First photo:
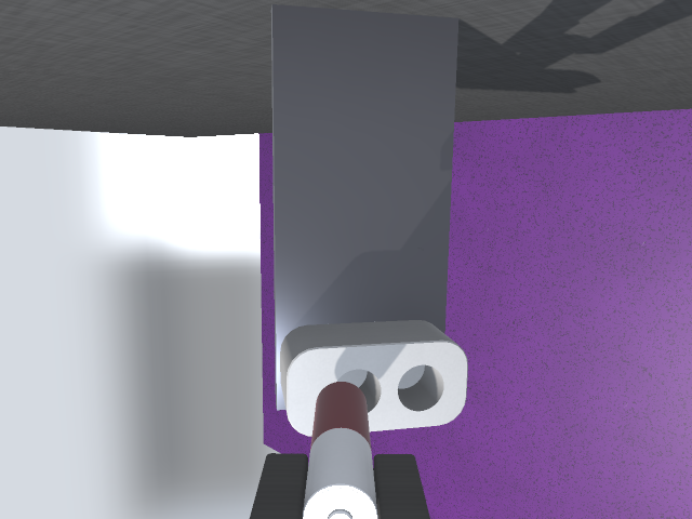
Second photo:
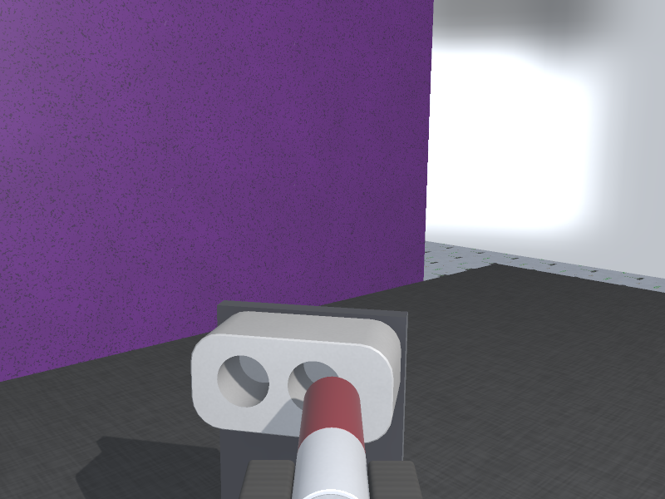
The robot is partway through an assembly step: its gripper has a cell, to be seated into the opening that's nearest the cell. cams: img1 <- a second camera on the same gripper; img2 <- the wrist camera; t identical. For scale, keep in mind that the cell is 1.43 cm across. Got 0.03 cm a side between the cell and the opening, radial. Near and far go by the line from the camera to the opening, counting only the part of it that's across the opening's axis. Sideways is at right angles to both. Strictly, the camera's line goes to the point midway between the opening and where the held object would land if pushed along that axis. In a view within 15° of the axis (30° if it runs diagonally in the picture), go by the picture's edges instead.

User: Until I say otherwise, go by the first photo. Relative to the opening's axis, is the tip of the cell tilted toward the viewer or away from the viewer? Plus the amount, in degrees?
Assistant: Away, 5°
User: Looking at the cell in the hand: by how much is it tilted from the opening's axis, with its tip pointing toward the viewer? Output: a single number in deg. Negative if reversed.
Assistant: -5
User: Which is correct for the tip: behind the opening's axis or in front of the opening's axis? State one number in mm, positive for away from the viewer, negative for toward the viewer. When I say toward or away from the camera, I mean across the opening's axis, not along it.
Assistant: -2.8
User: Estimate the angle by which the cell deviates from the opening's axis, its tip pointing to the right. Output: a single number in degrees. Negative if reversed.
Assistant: 10
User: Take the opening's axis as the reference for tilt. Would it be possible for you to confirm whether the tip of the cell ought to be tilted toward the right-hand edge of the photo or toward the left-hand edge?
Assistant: It ought to be tilted toward the left-hand edge.
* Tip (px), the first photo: [341, 405]
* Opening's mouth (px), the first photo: [357, 393]
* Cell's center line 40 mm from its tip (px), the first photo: [340, 488]
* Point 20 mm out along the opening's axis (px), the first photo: [373, 424]
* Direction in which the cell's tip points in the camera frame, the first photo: [-0.01, -0.17, 0.99]
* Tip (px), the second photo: [331, 402]
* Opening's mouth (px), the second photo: [314, 387]
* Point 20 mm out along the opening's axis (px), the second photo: [295, 421]
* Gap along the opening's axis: 7.7 mm
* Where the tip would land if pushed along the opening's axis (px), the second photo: [337, 390]
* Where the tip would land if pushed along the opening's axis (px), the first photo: [336, 393]
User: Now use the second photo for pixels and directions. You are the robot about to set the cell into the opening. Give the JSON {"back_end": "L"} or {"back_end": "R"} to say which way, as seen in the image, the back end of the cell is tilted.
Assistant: {"back_end": "R"}
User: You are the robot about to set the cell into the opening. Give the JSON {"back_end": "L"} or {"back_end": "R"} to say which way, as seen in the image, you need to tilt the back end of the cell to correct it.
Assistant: {"back_end": "L"}
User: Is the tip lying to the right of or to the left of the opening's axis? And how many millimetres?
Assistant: Right, 5.7 mm
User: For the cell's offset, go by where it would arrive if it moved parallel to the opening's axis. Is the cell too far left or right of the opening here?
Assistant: right
